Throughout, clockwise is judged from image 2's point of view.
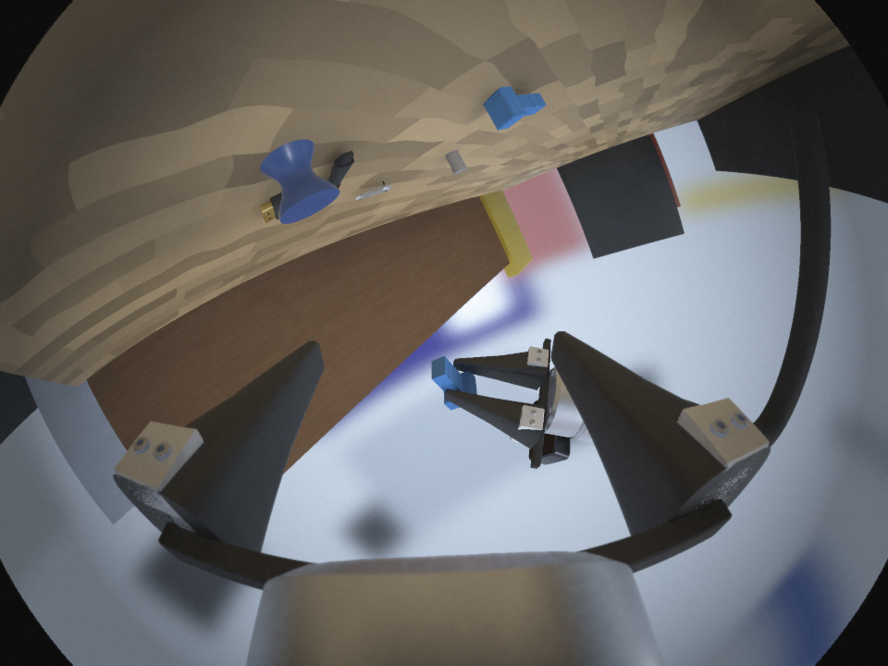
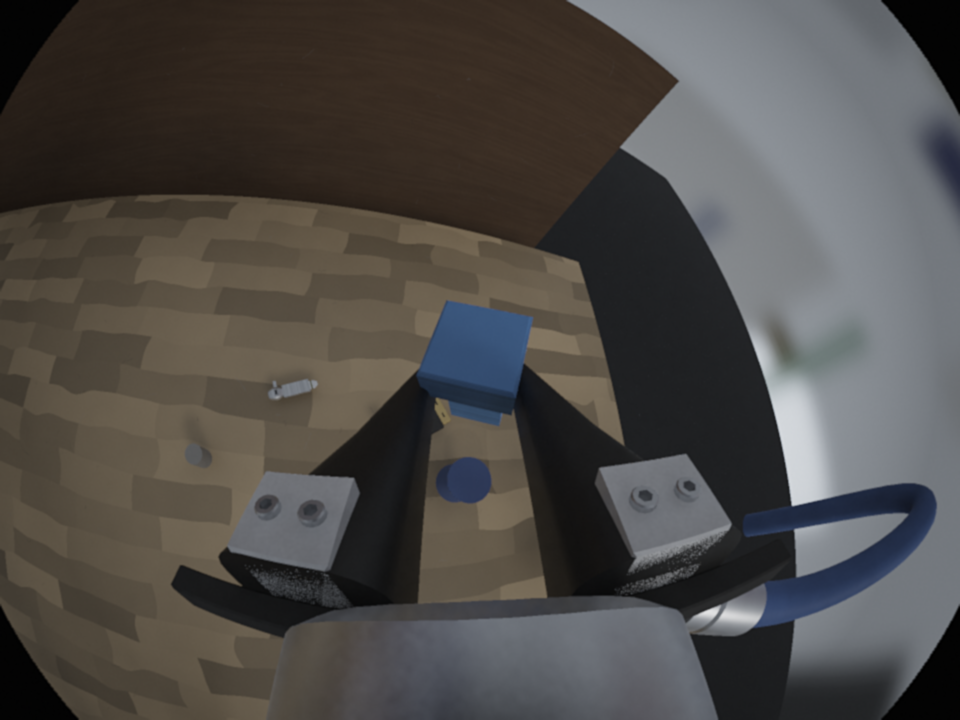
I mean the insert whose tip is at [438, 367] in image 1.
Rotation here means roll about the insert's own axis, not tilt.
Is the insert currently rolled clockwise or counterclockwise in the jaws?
clockwise
